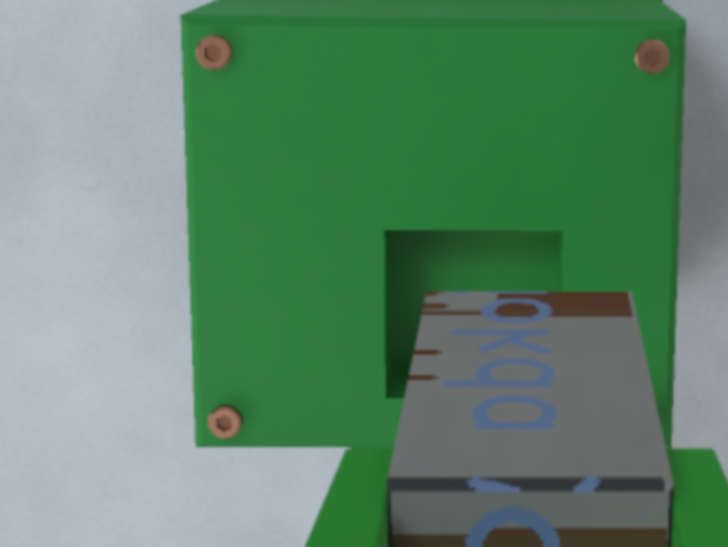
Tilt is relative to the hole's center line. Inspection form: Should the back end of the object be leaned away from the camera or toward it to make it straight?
The back end should be leaned 2.9° toward the camera.
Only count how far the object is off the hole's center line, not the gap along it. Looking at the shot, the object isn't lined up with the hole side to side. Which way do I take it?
Left
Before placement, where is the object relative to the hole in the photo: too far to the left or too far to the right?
It's too far to the right.
